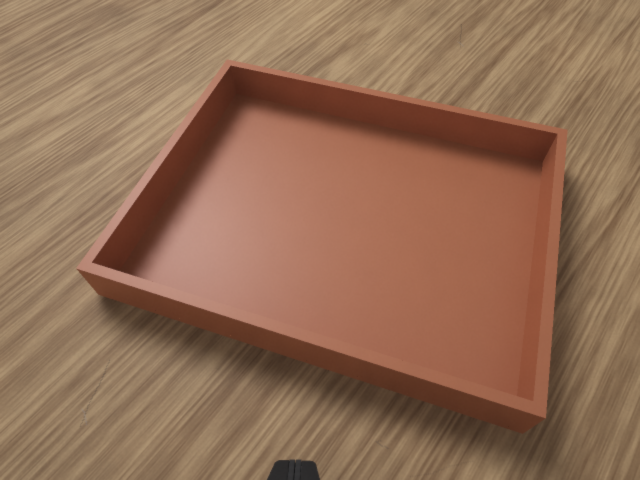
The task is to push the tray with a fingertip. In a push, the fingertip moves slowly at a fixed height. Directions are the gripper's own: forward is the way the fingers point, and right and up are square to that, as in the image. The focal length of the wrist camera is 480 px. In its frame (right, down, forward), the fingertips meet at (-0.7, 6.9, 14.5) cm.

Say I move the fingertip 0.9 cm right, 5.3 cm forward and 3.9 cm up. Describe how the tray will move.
It slides along with almost no turn.

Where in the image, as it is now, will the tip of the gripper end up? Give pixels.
(329, 277)

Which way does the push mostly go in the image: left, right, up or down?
up

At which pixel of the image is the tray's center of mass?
(344, 215)
